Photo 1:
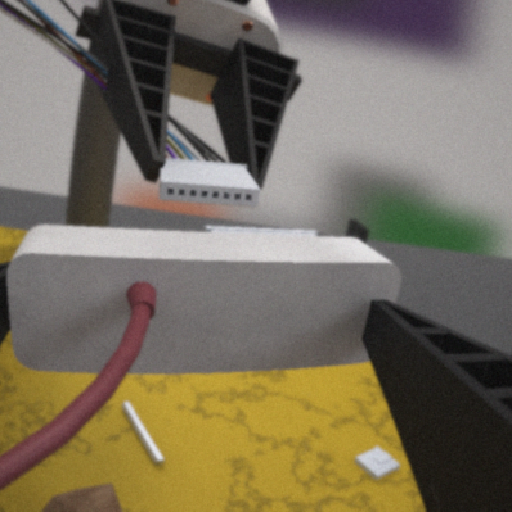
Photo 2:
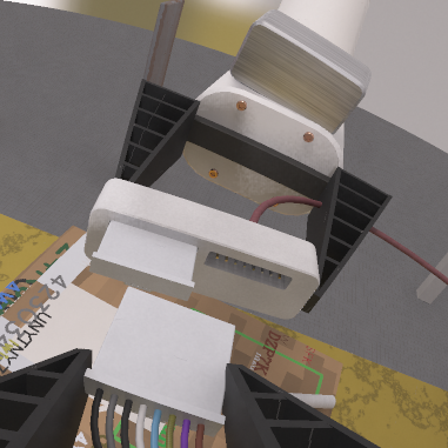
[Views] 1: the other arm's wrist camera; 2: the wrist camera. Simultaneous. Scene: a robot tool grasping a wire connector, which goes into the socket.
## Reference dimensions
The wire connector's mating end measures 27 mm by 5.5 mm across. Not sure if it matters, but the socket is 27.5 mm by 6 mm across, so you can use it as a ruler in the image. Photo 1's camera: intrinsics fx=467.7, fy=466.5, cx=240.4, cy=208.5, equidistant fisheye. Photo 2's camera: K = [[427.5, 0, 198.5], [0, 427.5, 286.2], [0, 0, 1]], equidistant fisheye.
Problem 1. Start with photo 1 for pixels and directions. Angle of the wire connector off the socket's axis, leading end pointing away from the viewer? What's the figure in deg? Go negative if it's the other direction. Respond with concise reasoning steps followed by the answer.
Leading end at (209, 194)
20 mm back along its center line: (203, 175)
If it were straight, that would be at (197, 179)
The difference has a component of 0.9 px toward the viewer
At about 3.15 px/mm, that's 0.9 / 3.15 = 0.3 mm
Its back end leans asin(0.3 / 20) = 1° that way, so its leading end points away from the viewer
Answer: 1
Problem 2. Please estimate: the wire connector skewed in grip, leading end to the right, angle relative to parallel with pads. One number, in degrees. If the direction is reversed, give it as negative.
-9
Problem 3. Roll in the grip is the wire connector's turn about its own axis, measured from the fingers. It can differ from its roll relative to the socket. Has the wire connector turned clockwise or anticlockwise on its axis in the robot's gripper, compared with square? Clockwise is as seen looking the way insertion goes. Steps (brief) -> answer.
Across its leading end, its midline runs from (159, 190) to (259, 198)
Square in the fingers, that would run from (161, 180) to (257, 207)
So it's rolled about 11° clockwise
Answer: Clockwise
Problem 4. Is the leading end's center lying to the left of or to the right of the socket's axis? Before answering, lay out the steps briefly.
Leading end at (209, 194), socket at (137, 260)
Gap along the axis ≈ 30.4 mm
Pushed straight in, it lands at (237, 229)
Its miss has a component of 104.7 px to the right
Scale that way ≈ 4.93 px/mm
Offset = 104.7 / 4.93 = 21.2 mm
Answer: Right
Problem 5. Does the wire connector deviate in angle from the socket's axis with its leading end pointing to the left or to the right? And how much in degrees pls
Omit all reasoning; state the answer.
Left, 6°
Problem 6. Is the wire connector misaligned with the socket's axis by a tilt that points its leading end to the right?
No
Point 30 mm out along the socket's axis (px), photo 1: (133, 218)
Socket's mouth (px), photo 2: (248, 271)
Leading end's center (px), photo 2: (179, 312)
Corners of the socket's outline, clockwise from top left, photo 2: (209, 250), (293, 278), (284, 290), (203, 264)
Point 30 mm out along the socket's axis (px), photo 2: (245, 350)
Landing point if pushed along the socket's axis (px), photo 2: (194, 233)
